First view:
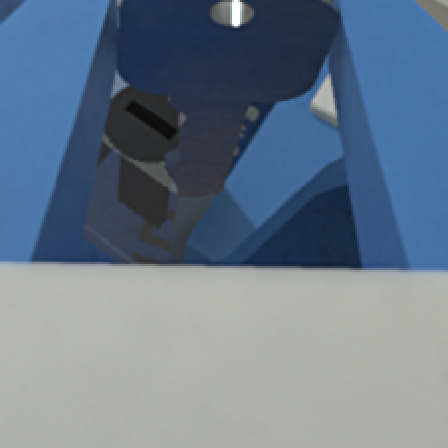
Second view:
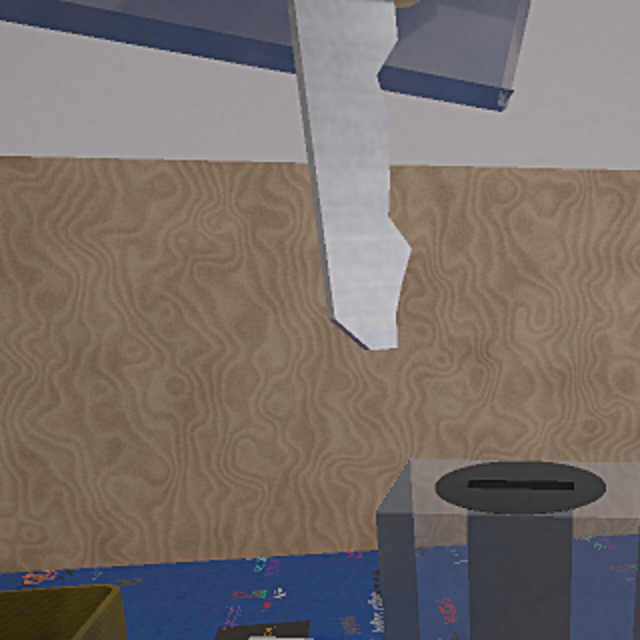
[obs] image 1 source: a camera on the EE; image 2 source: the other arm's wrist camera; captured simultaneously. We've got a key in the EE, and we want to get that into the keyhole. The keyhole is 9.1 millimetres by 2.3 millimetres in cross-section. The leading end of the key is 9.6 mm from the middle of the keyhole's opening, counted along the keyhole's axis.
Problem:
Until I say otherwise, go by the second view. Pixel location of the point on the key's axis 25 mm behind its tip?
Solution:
(346, 42)
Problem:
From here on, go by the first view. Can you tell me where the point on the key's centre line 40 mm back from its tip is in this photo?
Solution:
(225, 28)
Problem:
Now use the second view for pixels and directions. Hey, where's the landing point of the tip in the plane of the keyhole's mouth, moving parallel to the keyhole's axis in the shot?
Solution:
(387, 448)
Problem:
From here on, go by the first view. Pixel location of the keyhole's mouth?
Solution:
(151, 120)
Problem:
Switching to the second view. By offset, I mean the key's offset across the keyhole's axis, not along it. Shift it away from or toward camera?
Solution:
Toward
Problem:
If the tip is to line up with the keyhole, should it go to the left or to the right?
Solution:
right
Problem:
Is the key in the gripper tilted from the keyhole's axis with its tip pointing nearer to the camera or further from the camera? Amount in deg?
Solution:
nearer, 6 deg
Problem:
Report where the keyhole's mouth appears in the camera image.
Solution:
(520, 485)
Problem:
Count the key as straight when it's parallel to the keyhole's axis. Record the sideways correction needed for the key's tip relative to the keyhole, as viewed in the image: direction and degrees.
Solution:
Left, 3°
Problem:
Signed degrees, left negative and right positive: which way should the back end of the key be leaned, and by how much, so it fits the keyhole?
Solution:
+3°
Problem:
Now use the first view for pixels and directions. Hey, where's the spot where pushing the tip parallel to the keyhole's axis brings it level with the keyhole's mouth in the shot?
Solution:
(181, 225)
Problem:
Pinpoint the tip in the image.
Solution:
(187, 190)
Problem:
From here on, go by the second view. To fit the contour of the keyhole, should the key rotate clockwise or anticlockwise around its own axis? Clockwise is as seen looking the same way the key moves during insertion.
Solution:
clockwise
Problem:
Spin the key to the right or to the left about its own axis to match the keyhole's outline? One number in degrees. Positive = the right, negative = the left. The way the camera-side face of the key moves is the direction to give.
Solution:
-34
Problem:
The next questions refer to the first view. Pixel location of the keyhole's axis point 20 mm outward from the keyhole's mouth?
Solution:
(159, 39)
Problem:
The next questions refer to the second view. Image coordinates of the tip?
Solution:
(380, 348)
